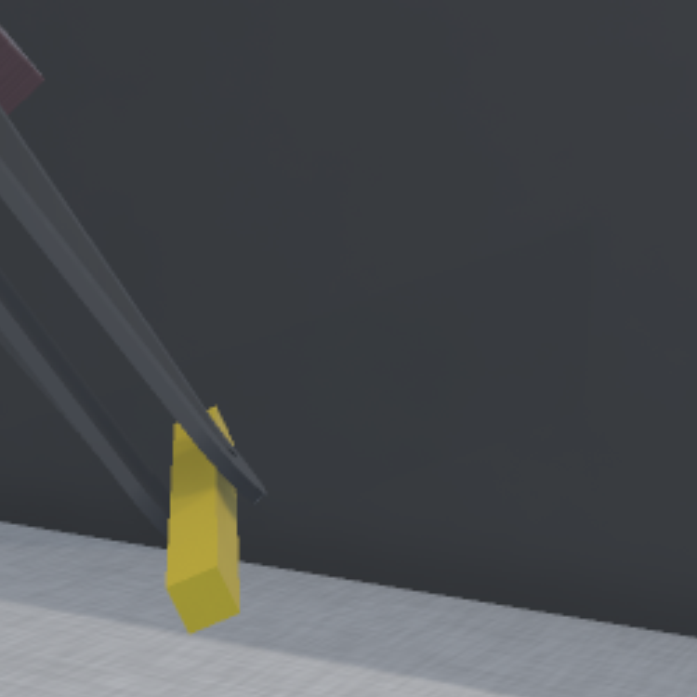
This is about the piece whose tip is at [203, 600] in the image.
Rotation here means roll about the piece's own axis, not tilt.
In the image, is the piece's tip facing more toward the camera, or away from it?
toward

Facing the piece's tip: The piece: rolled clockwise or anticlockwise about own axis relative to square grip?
clockwise

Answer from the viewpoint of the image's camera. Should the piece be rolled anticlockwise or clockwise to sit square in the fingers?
anticlockwise

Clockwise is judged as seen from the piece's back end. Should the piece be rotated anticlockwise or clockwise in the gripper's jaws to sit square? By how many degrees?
clockwise, 17°

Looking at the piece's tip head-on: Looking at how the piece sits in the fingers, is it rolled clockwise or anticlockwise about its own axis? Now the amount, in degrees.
clockwise, 17°
